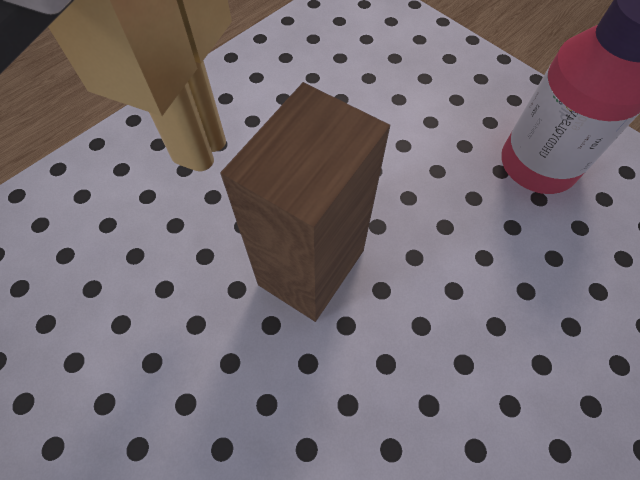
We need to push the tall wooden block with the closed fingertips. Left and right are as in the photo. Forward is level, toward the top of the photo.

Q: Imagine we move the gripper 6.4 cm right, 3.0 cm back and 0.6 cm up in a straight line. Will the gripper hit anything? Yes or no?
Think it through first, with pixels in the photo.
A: Path of the gripper's tip: [199, 149] to [371, 210]
Height above the table: 7.4 cm to 8.0 cm
After 1.8 cm, a finger hits the tall wooden block at [239, 152].
Answer: Yes
